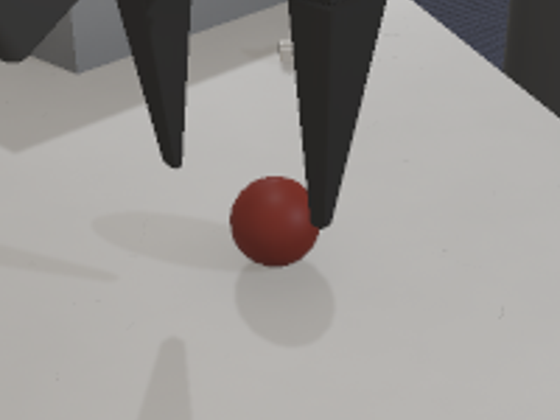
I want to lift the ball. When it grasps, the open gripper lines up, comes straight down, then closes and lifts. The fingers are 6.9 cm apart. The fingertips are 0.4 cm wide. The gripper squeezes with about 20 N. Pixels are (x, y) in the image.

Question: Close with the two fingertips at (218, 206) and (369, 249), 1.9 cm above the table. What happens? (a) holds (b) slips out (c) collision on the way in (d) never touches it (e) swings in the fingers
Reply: a
